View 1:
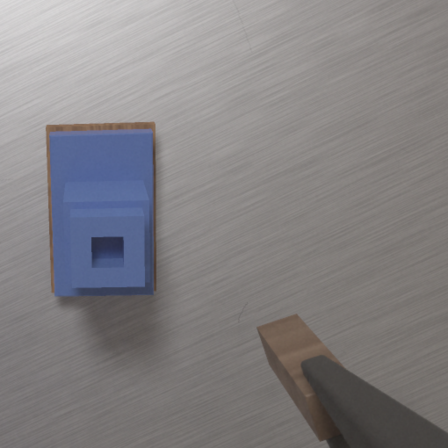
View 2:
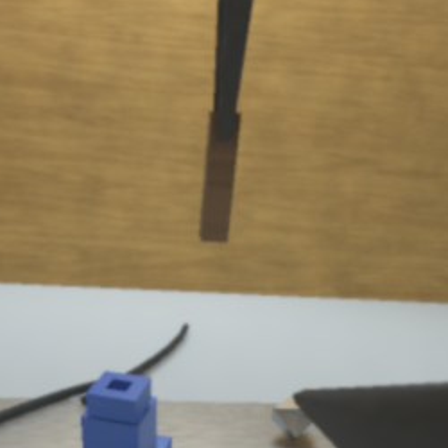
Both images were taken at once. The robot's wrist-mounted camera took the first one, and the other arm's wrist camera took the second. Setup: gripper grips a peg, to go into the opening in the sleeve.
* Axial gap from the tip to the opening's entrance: 5.91 cm
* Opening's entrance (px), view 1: (107, 252)
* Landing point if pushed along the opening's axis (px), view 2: (203, 400)
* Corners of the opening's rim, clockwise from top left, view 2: (113, 378), (133, 381), (126, 391), (105, 388)
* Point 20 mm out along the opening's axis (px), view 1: (109, 274)
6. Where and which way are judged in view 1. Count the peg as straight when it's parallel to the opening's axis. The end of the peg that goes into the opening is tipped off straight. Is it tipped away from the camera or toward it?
away
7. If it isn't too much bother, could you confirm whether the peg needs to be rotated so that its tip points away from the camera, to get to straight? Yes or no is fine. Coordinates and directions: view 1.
No
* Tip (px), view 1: (282, 338)
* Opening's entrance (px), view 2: (119, 385)
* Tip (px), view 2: (212, 239)
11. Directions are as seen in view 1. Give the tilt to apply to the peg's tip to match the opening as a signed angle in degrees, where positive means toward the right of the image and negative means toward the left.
+2°
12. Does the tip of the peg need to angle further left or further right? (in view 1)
Further right
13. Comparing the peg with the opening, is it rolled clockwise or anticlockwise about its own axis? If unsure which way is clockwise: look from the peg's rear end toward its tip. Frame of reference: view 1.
Anticlockwise
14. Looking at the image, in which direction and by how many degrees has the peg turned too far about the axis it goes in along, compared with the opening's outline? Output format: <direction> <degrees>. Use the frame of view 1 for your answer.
counterclockwise 18
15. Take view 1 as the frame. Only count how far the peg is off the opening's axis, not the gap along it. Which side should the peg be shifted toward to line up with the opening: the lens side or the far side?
the lens side
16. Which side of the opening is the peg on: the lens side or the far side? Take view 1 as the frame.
the far side
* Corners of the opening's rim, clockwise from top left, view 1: (91, 237), (123, 236), (124, 267), (91, 268)
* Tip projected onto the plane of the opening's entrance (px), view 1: (234, 255)
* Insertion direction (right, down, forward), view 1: [0.06, -0.23, 0.97]
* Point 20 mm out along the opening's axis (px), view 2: (118, 337)
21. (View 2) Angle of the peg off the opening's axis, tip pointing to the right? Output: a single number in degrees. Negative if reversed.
-2
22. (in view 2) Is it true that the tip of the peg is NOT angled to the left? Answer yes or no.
no
